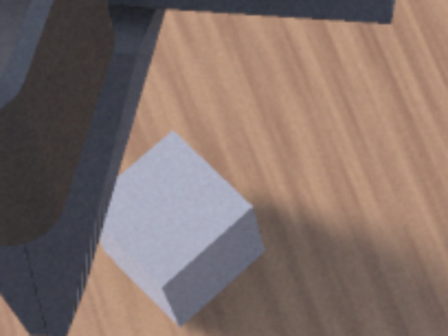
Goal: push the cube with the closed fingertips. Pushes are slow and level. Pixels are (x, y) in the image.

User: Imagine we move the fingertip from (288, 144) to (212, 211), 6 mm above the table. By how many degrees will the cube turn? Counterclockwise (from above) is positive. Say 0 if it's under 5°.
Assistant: 0
